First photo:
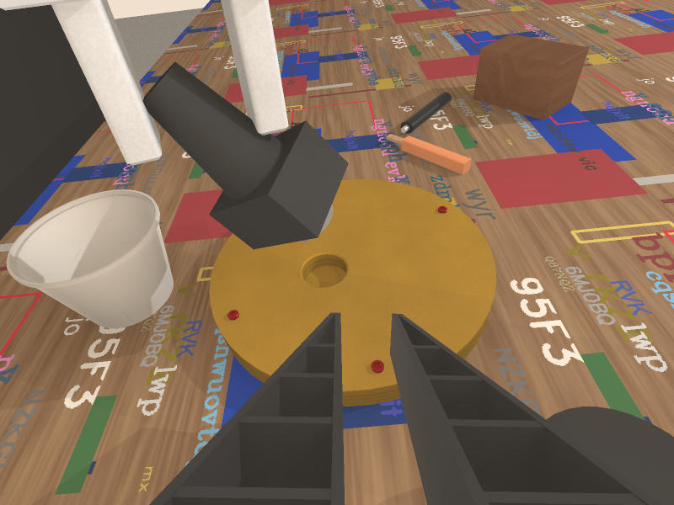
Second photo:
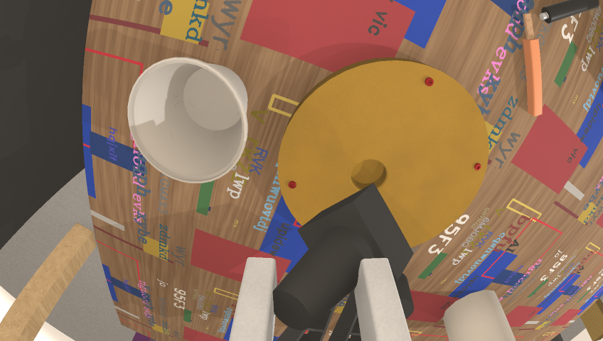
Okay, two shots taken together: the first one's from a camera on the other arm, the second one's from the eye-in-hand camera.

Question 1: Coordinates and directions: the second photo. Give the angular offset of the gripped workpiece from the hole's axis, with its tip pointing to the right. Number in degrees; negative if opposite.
+25

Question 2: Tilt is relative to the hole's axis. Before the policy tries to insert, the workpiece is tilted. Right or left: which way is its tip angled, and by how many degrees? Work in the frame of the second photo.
Right, 25 degrees

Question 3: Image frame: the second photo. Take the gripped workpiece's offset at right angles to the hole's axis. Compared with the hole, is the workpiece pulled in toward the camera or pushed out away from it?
Pushed out

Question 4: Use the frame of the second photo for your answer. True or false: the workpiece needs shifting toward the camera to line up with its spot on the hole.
True

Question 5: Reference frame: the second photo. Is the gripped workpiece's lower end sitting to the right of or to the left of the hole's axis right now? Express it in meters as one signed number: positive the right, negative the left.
-0.004

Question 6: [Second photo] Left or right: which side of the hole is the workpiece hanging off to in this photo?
left

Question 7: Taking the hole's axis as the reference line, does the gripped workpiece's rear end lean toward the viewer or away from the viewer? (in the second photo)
Toward

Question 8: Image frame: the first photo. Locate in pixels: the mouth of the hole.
[324, 269]

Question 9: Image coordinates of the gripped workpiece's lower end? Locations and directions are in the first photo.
[314, 221]

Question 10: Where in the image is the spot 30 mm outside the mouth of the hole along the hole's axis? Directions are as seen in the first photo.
[315, 218]

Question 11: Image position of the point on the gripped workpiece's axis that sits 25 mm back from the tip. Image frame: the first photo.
[266, 179]

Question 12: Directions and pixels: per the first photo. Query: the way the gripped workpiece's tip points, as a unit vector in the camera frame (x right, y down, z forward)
[0.62, 0.54, 0.57]

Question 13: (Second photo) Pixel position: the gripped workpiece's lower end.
[372, 224]

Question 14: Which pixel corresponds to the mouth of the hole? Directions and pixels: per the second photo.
[369, 176]

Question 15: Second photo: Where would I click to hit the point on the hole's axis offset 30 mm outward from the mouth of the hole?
[377, 208]

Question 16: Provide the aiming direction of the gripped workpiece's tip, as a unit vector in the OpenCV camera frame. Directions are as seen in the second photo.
[0.56, -0.24, 0.79]

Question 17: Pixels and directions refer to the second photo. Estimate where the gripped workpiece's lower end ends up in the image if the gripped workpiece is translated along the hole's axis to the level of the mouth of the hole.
[364, 186]

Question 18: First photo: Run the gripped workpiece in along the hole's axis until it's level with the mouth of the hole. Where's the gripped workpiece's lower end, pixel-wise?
[325, 280]
